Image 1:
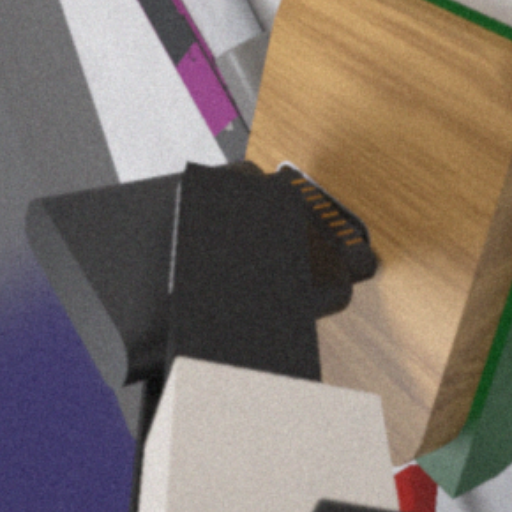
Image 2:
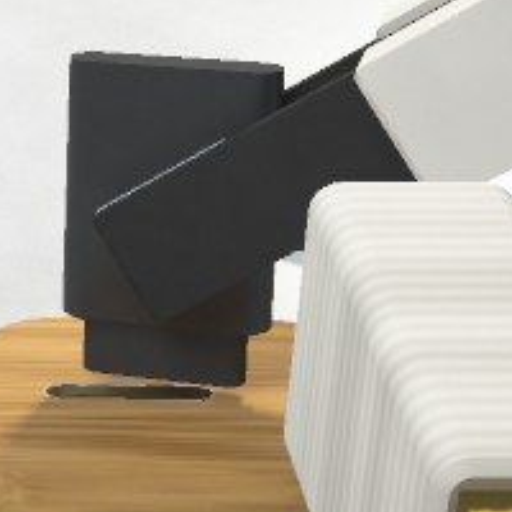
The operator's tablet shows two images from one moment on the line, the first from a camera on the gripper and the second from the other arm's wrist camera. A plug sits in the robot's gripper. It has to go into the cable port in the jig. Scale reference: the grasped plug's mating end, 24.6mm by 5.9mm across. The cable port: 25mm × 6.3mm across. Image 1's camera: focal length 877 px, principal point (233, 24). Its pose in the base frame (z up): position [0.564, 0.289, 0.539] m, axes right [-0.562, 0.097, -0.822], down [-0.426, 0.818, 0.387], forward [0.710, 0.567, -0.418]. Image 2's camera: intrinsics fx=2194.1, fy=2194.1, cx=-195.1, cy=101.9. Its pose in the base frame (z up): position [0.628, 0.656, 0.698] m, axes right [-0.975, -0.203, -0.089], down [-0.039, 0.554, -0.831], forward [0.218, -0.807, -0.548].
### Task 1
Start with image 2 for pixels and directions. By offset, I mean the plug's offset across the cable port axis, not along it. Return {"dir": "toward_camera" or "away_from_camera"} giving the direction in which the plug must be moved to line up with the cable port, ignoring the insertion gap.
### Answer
{"dir": "toward_camera"}

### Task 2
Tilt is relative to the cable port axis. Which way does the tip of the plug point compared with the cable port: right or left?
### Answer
Left

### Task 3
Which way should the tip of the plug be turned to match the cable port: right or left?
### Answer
Right

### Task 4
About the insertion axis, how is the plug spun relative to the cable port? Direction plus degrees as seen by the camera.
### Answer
CW 11.3°

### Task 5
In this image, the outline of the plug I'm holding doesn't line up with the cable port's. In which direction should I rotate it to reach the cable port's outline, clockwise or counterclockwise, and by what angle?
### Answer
Counterclockwise, 11.3°.
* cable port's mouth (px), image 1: (320, 207)
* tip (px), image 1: (329, 221)
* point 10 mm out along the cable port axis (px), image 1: (275, 216)
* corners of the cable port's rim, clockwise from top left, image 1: (281, 158), (371, 229), (363, 262), (275, 188)
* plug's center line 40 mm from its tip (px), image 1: (123, 274)
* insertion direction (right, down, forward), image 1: [0.81, -0.03, 0.58]
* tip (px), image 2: (163, 374)
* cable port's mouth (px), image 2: (128, 392)
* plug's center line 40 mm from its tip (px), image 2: (173, 115)
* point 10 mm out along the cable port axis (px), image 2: (127, 328)
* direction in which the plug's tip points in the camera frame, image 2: [-0.01, 0.98, 0.20]
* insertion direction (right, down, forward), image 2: [0.04, 0.98, 0.19]
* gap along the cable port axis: 2.6 mm
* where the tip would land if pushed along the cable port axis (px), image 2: (163, 390)
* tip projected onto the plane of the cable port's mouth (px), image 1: (340, 218)

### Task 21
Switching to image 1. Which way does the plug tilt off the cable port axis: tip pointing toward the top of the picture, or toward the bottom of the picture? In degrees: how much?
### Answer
up, 1.5°

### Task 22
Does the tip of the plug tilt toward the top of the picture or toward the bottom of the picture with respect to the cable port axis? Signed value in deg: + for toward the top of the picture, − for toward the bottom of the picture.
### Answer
1.5
